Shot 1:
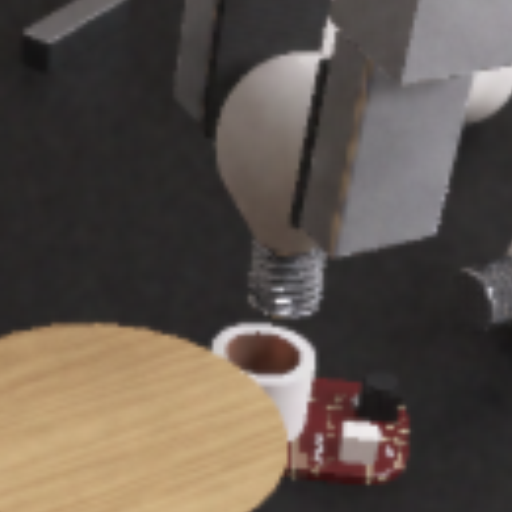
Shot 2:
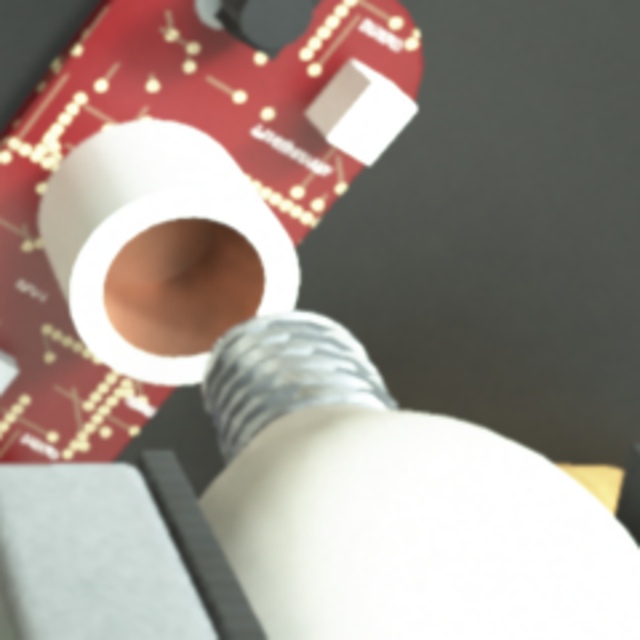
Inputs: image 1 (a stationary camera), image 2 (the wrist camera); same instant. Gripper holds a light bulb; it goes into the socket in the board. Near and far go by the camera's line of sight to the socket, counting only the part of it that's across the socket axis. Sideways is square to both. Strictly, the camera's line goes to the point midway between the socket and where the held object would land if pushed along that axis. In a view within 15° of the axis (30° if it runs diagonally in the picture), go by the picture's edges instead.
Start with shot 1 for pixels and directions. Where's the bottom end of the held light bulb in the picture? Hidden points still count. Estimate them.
[283, 302]

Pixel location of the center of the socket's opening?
[263, 353]

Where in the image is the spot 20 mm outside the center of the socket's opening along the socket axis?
[277, 265]

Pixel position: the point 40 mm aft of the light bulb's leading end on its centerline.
[305, 100]

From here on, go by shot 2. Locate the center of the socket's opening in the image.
[183, 288]

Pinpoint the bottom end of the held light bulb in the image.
[282, 377]

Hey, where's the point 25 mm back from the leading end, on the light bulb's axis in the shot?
[376, 580]

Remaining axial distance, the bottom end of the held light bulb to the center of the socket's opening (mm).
14 mm

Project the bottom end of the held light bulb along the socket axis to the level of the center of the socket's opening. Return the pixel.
[228, 290]

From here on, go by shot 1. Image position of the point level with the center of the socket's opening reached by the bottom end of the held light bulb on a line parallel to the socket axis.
[273, 365]

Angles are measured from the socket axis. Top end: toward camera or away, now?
away

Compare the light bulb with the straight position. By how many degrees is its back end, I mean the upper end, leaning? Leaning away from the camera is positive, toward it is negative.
+3.9°

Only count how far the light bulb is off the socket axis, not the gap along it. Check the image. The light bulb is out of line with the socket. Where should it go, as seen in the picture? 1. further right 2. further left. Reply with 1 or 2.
2

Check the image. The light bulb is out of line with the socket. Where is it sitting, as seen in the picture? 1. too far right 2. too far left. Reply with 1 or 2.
1

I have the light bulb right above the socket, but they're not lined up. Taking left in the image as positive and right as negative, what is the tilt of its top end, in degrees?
3.1°

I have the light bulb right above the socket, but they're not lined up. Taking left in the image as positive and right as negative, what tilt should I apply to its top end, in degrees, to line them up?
-3.1°

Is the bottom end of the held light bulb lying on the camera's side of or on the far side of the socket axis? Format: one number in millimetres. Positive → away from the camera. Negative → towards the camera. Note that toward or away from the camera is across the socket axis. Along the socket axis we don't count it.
-4
